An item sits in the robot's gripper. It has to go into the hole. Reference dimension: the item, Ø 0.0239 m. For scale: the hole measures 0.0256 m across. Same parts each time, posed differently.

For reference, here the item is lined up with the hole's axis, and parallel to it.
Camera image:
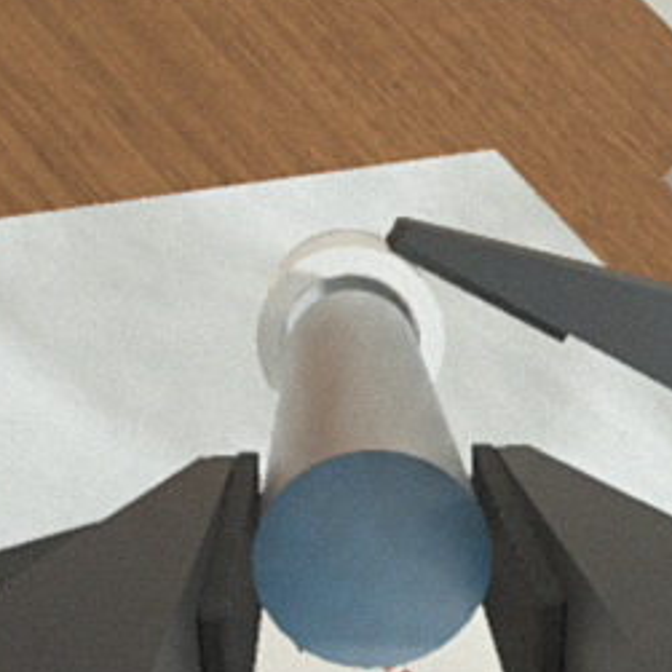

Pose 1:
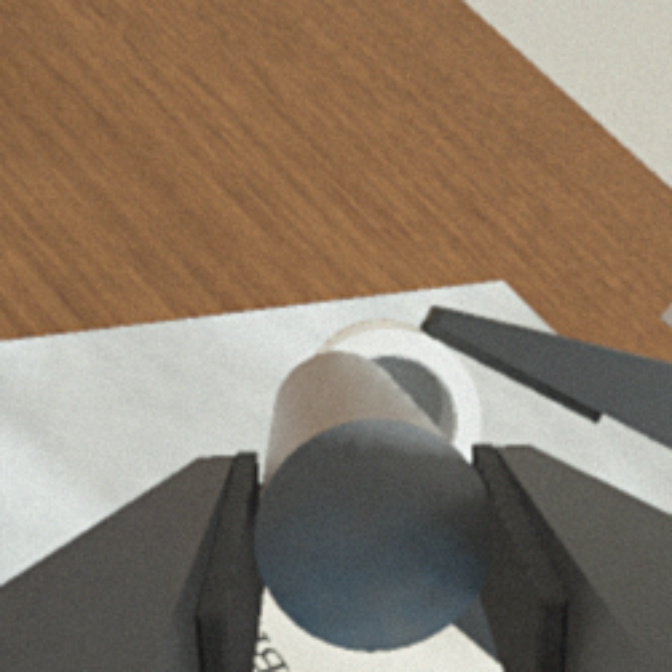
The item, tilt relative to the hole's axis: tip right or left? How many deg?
Left, 2°

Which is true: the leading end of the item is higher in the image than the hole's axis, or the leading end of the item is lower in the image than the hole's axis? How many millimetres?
Higher, 3 mm

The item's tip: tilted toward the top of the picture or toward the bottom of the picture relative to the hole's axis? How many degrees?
Down, 1°
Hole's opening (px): (388,422)

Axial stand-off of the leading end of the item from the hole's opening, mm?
Can't tell exactly from nearly end-on: about 2 to 23 mm. A side view would help.

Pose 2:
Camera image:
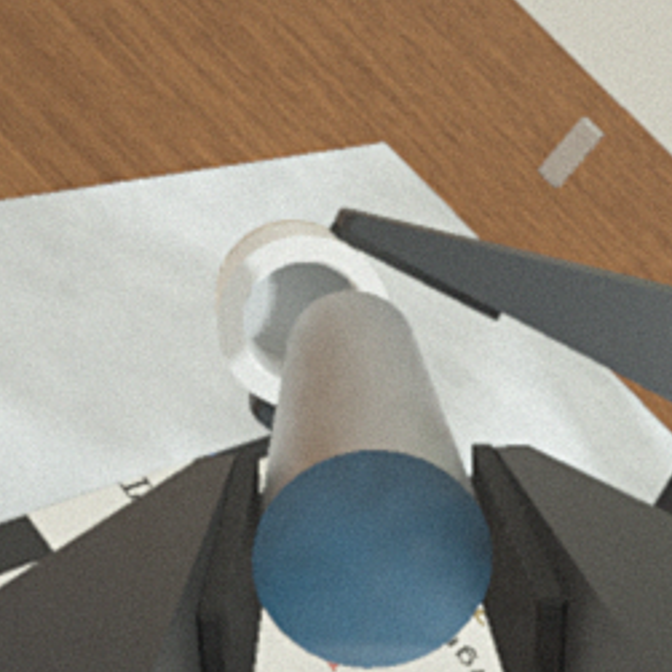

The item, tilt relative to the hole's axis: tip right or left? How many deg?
Right, 7°

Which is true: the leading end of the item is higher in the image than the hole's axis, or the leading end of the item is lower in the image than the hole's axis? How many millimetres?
0 mm

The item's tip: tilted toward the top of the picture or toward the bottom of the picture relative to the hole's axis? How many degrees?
0°
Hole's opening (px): (305,325)

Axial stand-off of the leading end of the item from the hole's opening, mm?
Can't tell exactly from nearly end-on: about 22 to 45 mm. A side view would help.

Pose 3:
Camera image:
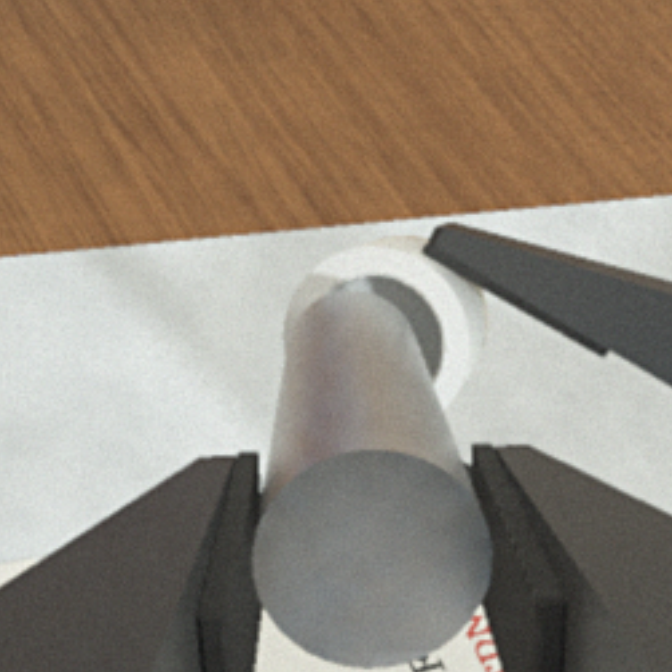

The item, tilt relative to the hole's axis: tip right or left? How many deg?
Left, 15°

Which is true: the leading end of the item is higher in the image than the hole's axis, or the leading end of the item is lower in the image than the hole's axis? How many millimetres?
Lower, 1 mm

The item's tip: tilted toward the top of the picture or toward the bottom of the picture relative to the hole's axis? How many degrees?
Up, 3°
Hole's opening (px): (374,344)
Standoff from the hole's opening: 9 mm

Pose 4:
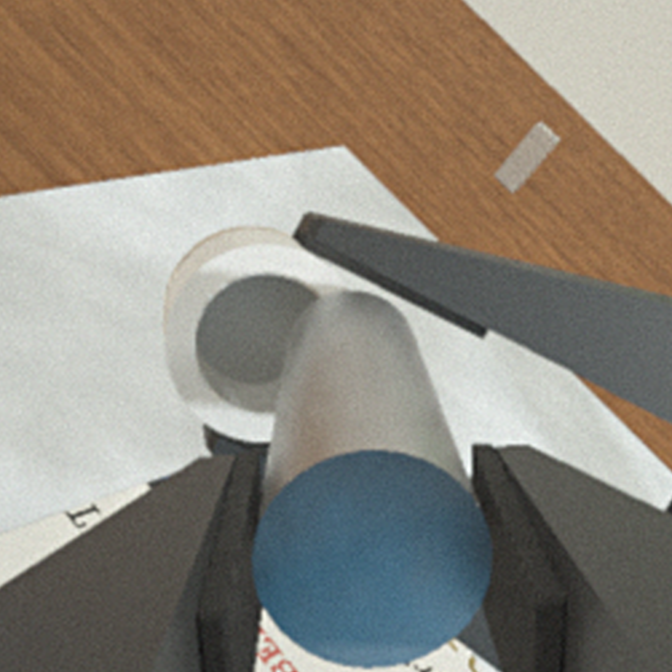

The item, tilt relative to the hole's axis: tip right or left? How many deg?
Right, 9°

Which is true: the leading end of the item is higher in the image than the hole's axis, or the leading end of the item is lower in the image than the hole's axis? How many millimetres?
Lower, 2 mm
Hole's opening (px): (267,346)

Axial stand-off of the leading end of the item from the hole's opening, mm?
Can't tell exactly from nearly end-on: about 0 to 16 mm. A side view would help.

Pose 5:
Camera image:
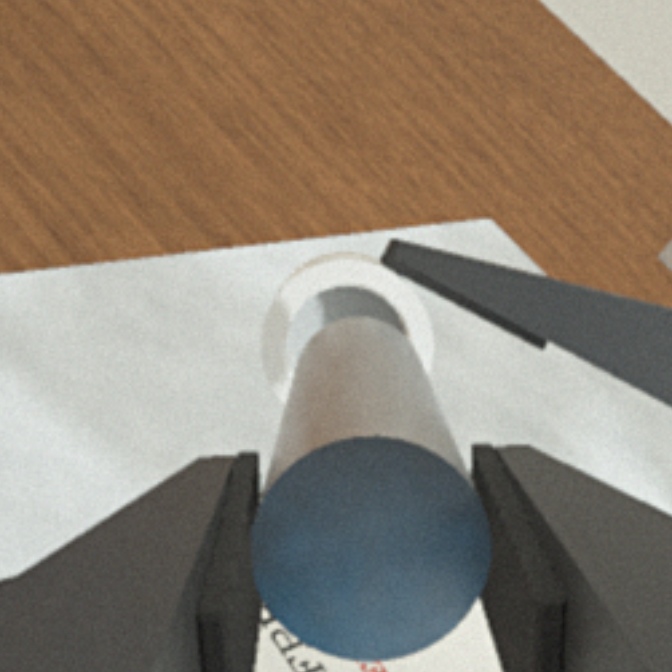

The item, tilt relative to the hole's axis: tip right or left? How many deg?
Right, 1°

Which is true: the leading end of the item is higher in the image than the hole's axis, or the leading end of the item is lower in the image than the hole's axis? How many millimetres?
Lower, 2 mm

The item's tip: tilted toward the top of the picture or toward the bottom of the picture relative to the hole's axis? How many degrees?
Up, 1°
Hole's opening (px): (347,348)

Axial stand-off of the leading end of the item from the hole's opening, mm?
Can't tell exactly from nearly end-on: about 21 to 44 mm. A side view would help.

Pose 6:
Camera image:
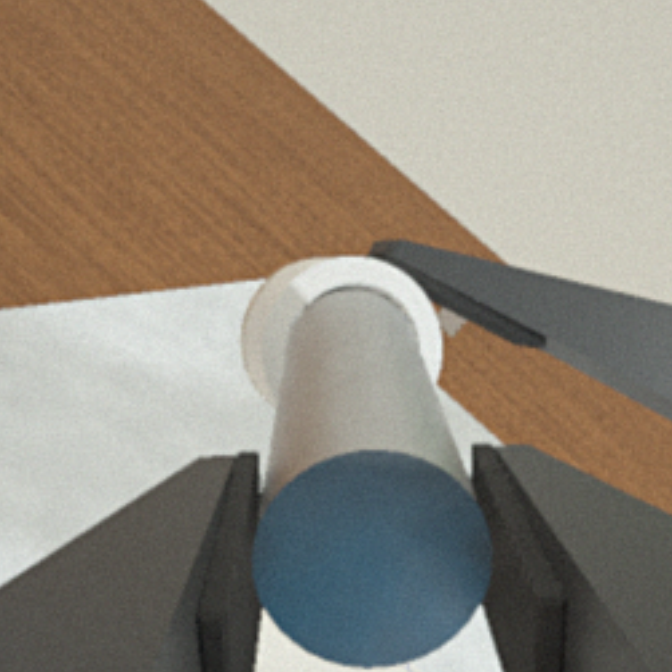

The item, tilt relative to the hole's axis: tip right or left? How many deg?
Right, 13°

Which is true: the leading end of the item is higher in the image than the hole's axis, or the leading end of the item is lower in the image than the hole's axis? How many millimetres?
0 mm

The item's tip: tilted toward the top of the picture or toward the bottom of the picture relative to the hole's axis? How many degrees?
Up, 8°
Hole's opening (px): (354,351)

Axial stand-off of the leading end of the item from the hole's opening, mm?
Can't tell exactly from nearly end-on: about 6 to 28 mm. A side view would help.

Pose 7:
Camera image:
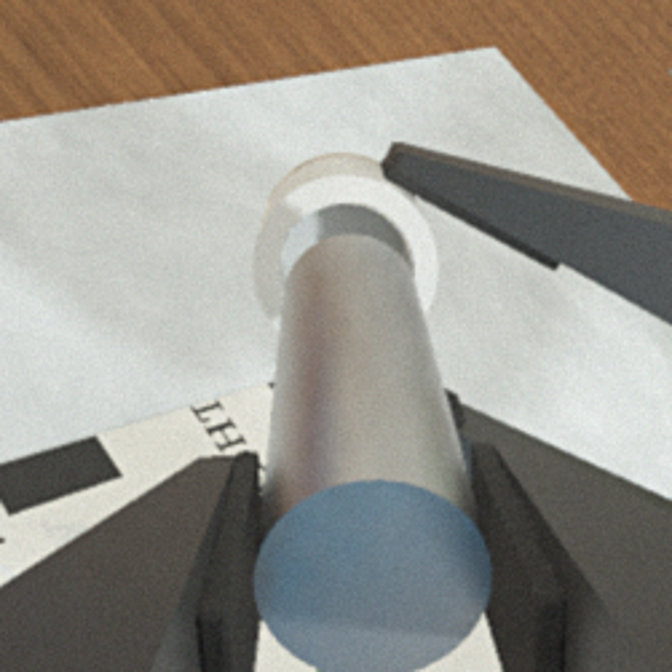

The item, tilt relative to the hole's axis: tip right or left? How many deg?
0°

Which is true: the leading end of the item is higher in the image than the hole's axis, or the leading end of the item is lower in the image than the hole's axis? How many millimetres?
0 mm

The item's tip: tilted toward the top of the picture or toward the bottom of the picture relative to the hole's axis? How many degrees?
Up, 2°
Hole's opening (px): (345,271)

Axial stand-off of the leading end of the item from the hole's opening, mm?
Can't tell exactly from nearly end-on: about 13 to 34 mm. A side view would help.
